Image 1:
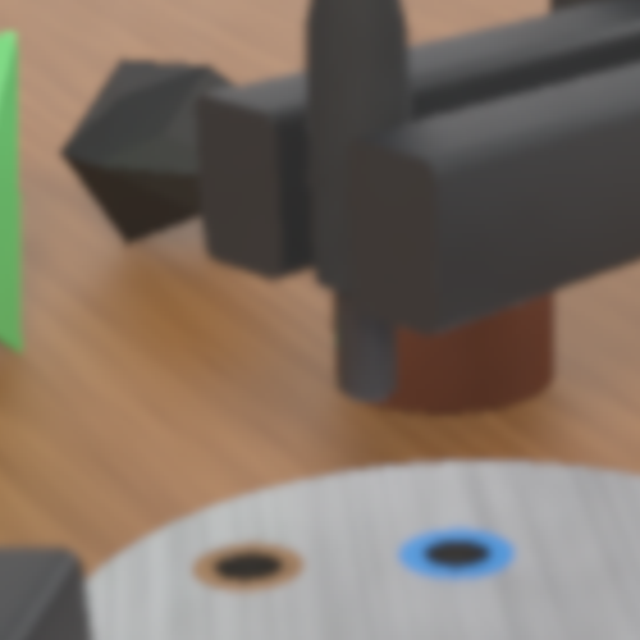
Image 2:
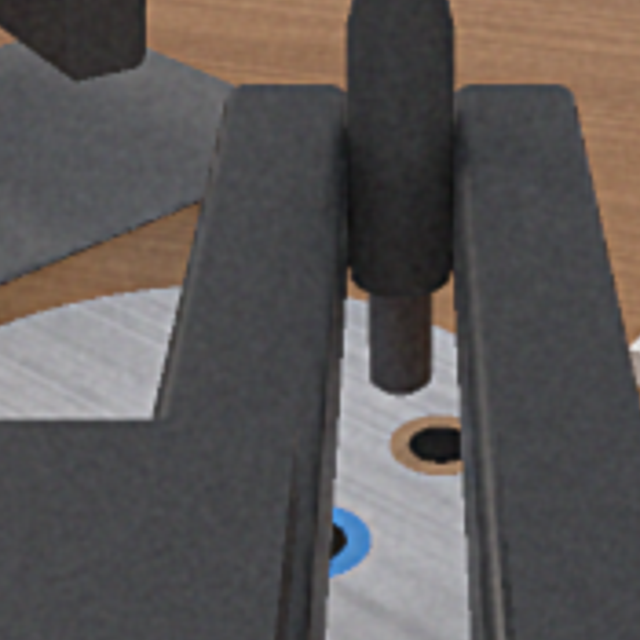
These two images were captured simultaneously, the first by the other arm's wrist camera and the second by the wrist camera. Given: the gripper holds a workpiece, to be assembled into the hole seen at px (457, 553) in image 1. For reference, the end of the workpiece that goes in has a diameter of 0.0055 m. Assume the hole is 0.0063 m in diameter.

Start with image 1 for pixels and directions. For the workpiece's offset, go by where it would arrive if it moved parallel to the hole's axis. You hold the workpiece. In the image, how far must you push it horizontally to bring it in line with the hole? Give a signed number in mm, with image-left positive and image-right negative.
-7.6 mm
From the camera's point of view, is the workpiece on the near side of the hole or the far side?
The far side.
